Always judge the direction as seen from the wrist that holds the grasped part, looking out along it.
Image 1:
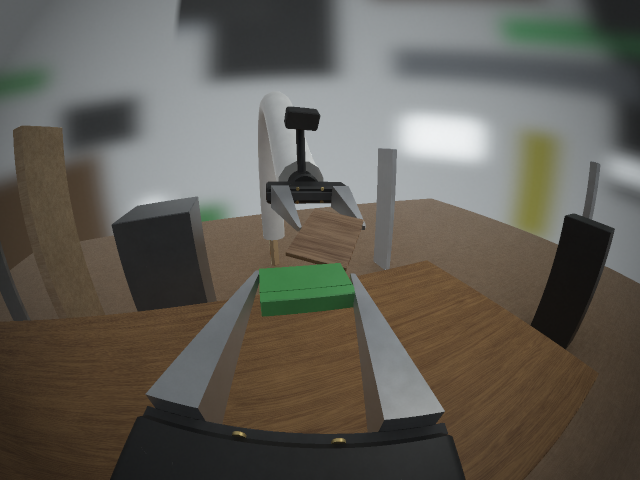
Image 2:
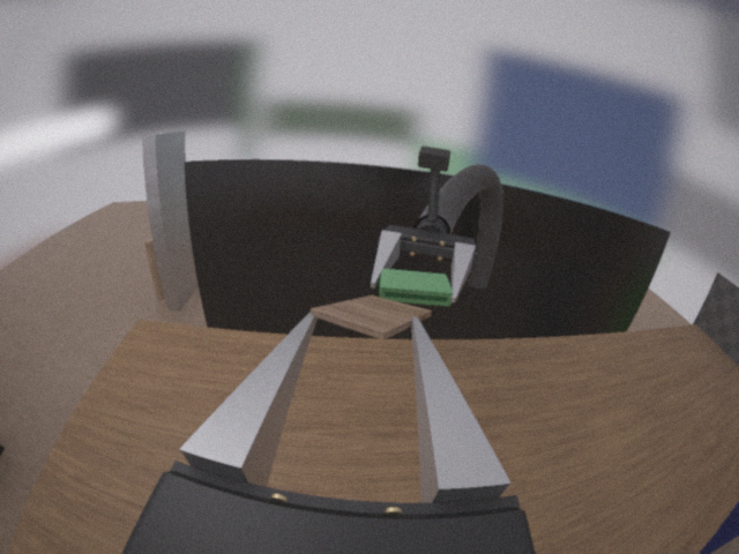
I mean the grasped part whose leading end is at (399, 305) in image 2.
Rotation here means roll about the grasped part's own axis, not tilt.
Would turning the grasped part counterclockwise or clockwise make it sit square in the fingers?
counterclockwise
